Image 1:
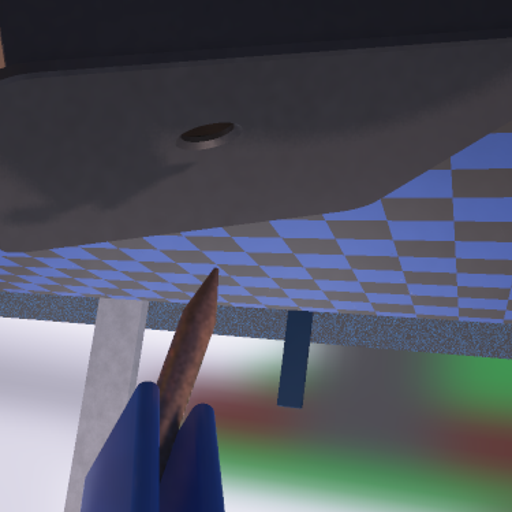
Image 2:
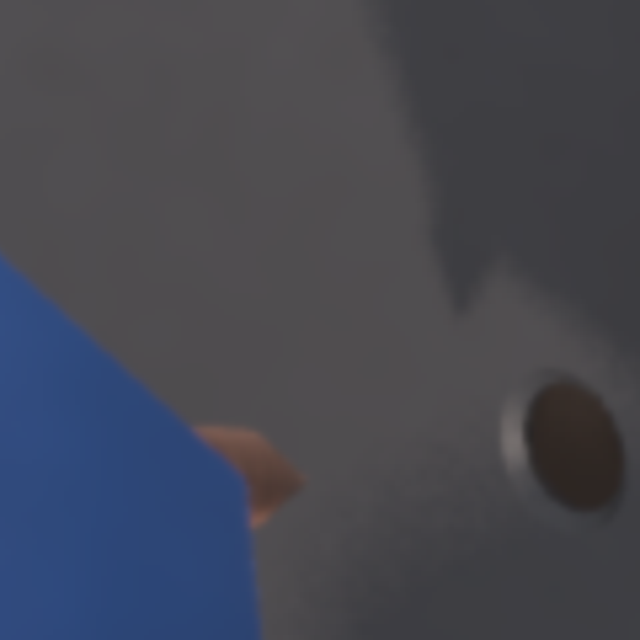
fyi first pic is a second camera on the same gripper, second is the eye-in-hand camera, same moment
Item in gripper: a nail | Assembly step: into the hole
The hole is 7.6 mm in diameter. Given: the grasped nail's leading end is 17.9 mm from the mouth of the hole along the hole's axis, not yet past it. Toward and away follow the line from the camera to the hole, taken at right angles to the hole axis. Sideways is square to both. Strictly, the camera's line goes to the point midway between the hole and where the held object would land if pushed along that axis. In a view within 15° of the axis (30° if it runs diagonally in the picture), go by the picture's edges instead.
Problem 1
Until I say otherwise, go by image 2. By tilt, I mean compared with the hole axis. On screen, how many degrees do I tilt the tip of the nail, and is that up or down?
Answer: 8°, up
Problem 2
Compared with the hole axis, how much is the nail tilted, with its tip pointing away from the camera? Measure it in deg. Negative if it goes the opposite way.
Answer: 30
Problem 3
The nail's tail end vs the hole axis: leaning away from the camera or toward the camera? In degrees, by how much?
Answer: Toward, 30°
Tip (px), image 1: (216, 268)
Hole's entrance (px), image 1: (208, 136)
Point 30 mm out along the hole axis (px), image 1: (248, 350)
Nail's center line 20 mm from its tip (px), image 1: (168, 403)
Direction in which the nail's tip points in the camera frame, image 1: [0.34, -0.91, 0.22]
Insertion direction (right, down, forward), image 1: [-0.17, -0.98, 0.10]
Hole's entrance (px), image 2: (562, 452)
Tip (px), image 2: (300, 481)
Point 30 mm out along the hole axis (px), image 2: (127, 617)
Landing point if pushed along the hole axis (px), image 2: (543, 392)
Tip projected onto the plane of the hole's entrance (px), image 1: (193, 146)
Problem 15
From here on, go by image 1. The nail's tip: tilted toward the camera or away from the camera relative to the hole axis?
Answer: Away
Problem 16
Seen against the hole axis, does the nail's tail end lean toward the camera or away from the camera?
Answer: Toward
